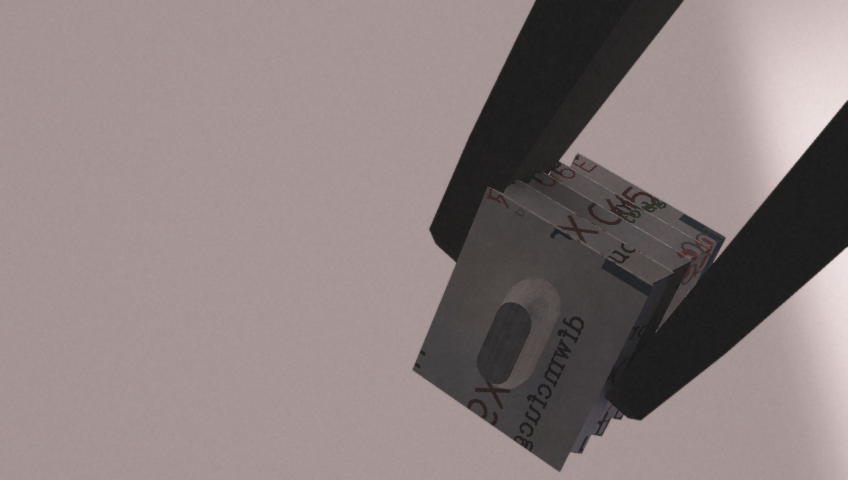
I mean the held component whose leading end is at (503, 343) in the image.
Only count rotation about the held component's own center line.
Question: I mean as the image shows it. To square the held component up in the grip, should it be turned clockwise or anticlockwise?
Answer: clockwise
